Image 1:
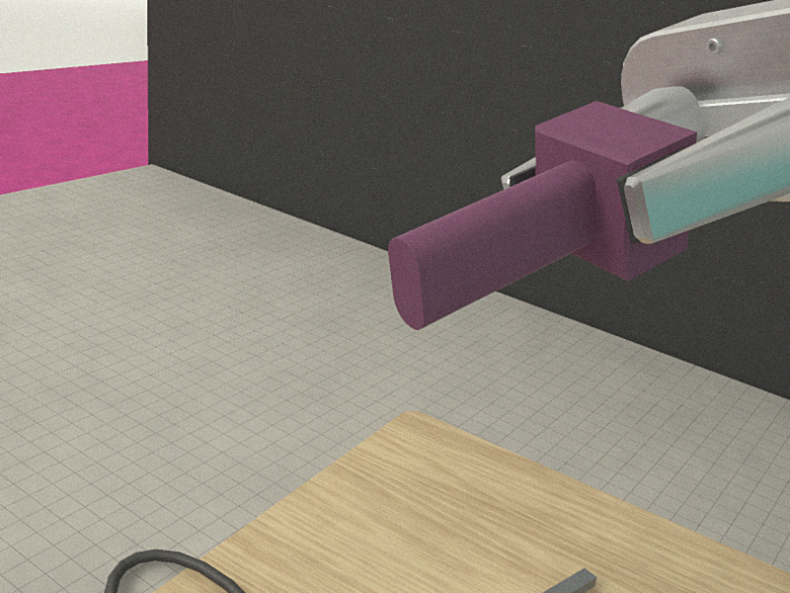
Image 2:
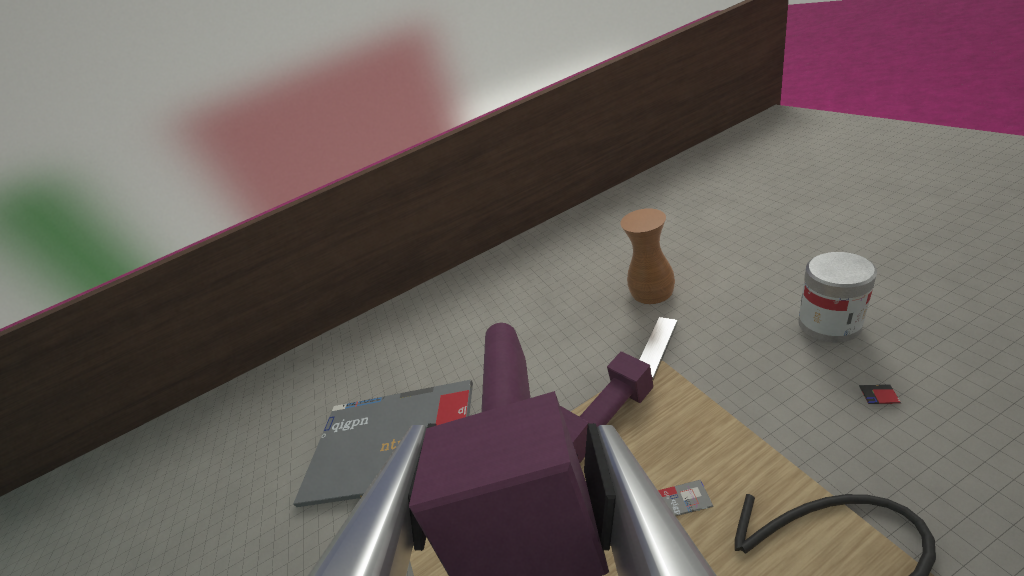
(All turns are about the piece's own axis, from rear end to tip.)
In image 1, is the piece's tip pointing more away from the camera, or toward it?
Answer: Toward
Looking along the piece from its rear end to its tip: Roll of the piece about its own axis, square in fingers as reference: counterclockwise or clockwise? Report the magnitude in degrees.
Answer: Counterclockwise, 18.0°
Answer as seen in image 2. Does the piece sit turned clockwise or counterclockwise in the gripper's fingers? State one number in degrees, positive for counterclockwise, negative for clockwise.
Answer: +18.0
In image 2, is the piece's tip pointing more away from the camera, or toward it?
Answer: Away
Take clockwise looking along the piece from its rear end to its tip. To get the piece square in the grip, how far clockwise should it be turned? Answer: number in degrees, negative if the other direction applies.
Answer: +18.0
